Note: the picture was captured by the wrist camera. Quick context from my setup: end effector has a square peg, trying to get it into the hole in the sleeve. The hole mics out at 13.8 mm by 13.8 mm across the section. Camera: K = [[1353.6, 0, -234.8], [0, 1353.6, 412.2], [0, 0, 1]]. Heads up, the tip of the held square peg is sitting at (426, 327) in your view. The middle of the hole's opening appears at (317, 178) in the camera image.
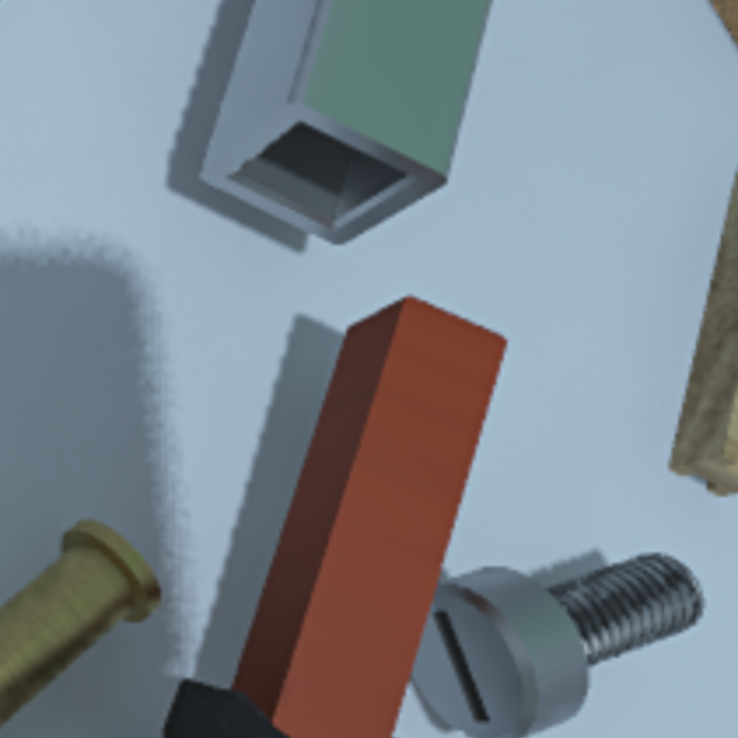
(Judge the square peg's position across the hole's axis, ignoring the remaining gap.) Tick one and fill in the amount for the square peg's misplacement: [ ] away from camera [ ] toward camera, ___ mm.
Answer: Away from camera, 9 mm

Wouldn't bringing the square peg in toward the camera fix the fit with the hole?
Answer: Yes

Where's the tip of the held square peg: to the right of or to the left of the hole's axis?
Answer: right

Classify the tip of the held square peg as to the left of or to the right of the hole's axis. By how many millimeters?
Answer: right, 15 mm

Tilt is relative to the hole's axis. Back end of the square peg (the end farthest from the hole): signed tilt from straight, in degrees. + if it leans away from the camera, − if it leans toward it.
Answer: 4.4°

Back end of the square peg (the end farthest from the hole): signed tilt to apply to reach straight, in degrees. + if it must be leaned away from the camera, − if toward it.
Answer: -4.4°

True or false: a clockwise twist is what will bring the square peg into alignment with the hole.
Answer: True

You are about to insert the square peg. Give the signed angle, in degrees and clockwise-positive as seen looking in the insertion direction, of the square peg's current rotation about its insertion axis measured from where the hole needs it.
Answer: -5.2°
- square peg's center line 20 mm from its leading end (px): (377, 486)
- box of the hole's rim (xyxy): [232, 125, 408, 226]
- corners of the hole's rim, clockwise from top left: (232, 177), (301, 125), (408, 179), (332, 226)
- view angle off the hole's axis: 55.8°
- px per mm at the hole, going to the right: 9.2
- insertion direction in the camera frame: [0.36, -0.88, 0.31]
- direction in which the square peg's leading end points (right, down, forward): [0.38, -0.89, 0.23]
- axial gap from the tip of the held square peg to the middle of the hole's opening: 11 mm
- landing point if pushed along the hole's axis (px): (446, 246)
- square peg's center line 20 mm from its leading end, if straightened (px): (388, 483)
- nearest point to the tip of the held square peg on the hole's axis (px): (294, 259)
